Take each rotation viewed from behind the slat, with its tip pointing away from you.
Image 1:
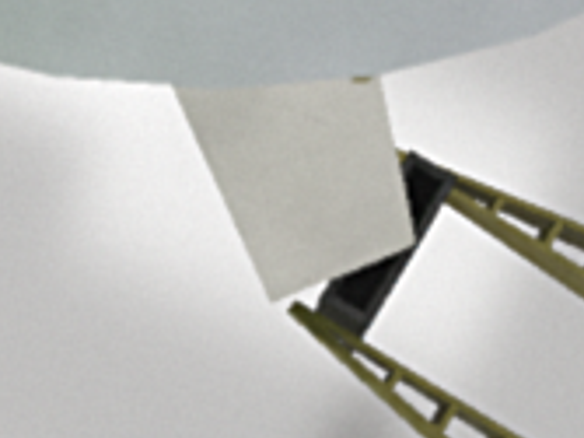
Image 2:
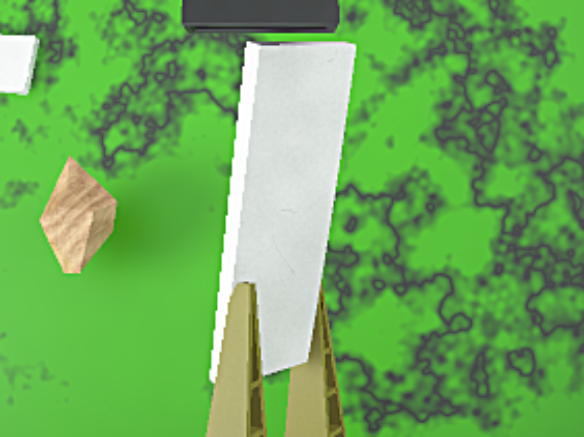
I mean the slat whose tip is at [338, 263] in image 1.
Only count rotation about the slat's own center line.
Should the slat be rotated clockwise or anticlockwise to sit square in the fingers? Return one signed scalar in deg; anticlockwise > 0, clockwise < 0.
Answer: -18.7
